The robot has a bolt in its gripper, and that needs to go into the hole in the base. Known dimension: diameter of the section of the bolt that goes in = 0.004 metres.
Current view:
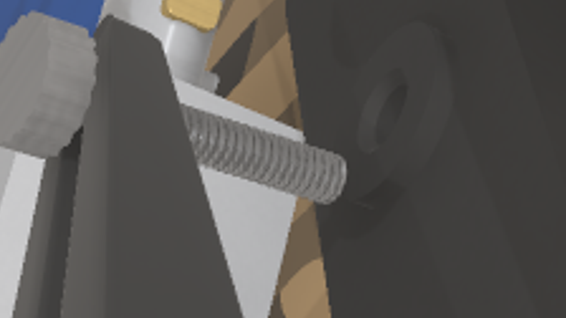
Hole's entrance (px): (382, 110)
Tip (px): (332, 179)
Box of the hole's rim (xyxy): [364, 79, 400, 141]
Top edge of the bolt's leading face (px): (341, 155)
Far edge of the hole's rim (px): (370, 105)
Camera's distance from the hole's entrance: 13.9 cm
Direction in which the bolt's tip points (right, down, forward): [0.85, 0.25, 0.46]

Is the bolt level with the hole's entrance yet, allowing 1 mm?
Yes
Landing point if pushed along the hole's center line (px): (338, 182)

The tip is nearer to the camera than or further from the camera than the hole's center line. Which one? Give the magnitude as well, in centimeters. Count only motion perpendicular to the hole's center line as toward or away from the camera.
0.22 cm further

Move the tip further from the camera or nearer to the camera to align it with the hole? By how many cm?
0.22 cm nearer

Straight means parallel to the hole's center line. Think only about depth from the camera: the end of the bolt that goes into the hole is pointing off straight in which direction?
Away from the camera

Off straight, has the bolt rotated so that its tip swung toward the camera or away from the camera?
Away from the camera

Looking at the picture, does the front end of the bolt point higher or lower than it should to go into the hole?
higher
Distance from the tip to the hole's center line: 0.66 cm
